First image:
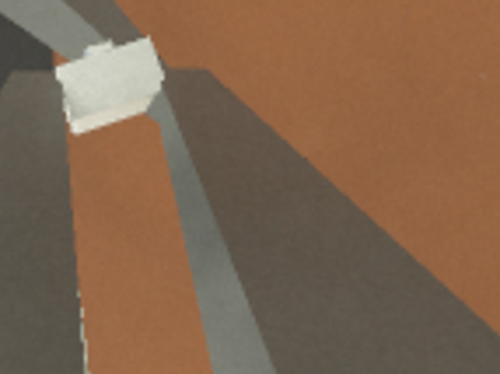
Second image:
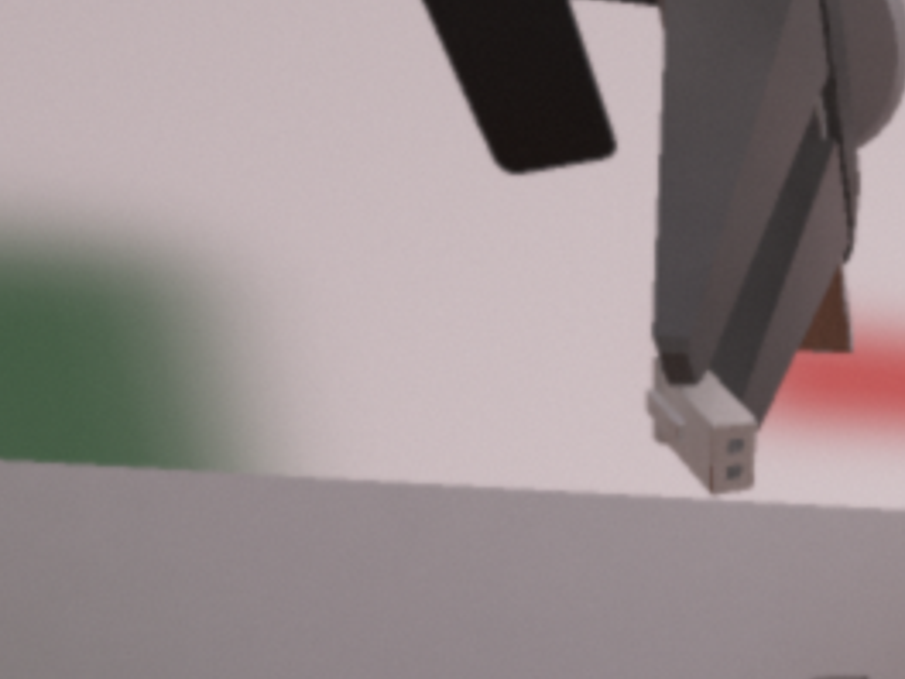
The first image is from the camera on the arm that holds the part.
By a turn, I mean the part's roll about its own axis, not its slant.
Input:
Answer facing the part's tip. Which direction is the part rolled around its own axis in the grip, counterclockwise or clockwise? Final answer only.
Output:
clockwise
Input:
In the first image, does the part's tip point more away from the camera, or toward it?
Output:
away
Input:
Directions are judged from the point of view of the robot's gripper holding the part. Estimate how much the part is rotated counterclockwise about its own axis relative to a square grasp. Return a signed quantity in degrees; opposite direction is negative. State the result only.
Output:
17
